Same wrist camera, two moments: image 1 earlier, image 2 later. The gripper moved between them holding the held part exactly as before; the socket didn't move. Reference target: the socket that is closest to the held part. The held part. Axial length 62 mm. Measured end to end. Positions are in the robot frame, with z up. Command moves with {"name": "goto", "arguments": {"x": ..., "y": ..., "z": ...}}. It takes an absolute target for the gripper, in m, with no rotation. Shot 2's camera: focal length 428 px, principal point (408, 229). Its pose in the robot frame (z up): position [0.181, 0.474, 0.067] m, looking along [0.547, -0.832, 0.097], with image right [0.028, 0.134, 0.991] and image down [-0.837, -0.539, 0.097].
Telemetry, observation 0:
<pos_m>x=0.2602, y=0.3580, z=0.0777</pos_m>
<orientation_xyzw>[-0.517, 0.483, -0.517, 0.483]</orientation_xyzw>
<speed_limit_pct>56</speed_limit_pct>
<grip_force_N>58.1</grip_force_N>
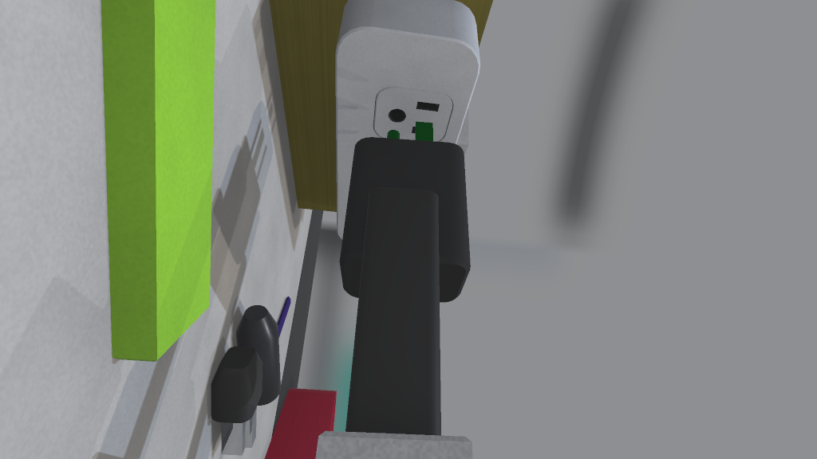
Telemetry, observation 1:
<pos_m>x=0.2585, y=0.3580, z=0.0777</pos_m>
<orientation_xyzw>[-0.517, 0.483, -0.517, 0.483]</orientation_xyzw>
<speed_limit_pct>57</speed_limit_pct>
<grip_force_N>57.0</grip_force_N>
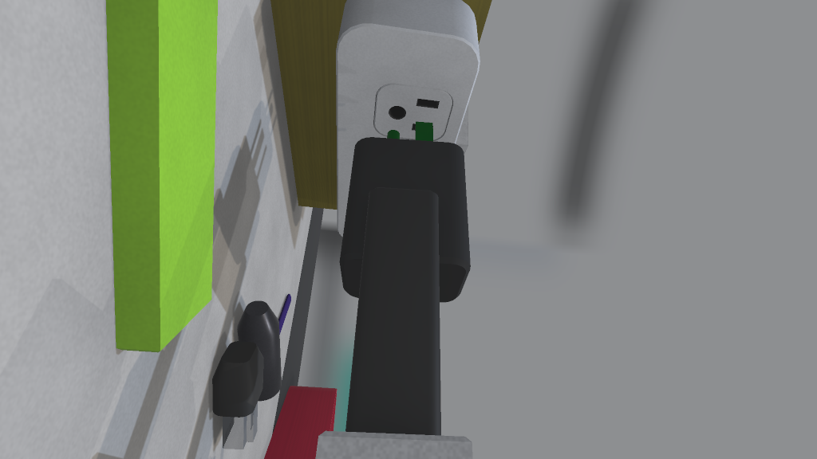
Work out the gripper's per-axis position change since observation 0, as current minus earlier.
x=-0.0017, y=0.0000, z=0.0000

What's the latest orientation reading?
[-0.517, 0.483, -0.517, 0.483]

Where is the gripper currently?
x=0.2585, y=0.3580, z=0.0777
